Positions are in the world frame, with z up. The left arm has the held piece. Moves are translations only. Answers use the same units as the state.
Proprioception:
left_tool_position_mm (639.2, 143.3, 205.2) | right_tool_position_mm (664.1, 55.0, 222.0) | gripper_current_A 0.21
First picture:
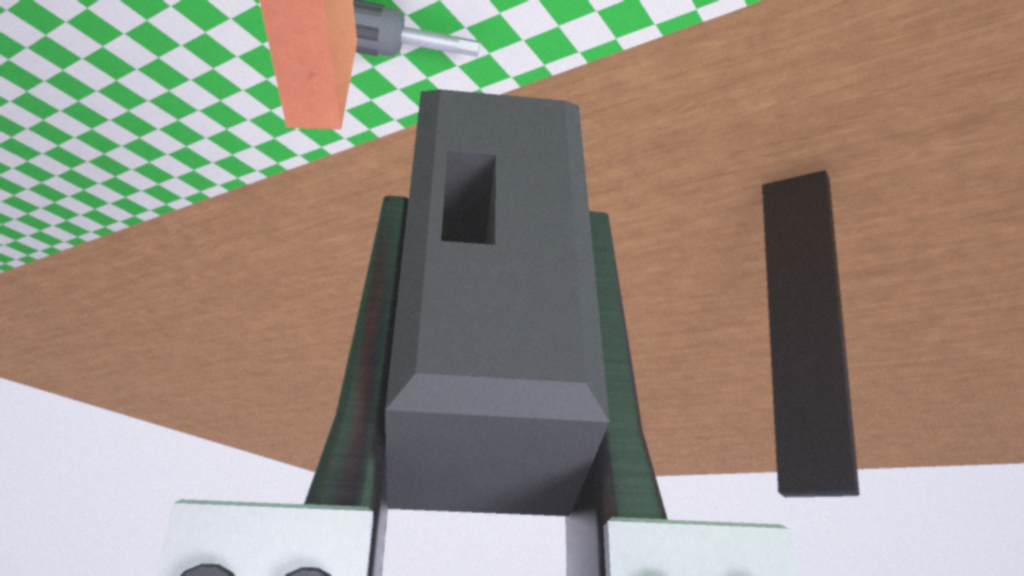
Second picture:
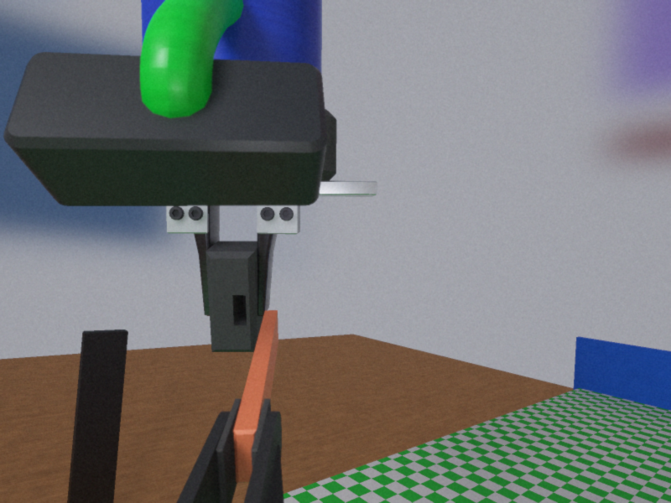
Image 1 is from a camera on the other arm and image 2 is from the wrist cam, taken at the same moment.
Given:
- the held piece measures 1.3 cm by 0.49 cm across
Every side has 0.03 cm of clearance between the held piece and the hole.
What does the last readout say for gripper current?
0.21 A
